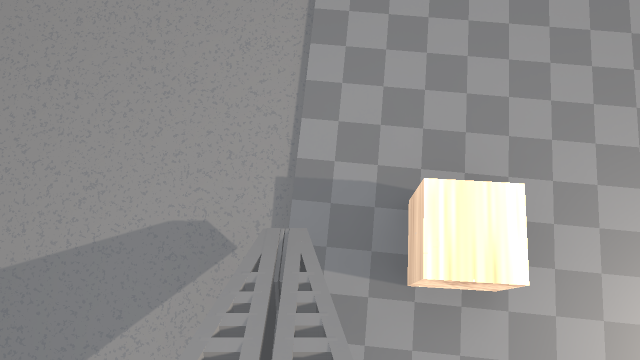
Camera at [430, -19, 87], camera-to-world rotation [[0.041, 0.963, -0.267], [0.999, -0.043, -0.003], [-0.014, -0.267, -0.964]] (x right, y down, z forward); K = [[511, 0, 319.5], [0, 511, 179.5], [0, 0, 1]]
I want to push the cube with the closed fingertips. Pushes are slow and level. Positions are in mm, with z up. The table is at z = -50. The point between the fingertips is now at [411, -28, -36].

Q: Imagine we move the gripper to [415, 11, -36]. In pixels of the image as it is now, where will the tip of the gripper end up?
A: [448, 251]

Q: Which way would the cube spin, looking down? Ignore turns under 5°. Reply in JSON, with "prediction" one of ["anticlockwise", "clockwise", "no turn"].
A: {"prediction": "anticlockwise"}

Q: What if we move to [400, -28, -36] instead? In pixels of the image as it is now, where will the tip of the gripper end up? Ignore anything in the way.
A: [284, 197]

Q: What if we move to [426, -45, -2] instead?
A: [177, 307]

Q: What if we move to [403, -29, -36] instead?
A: [281, 212]
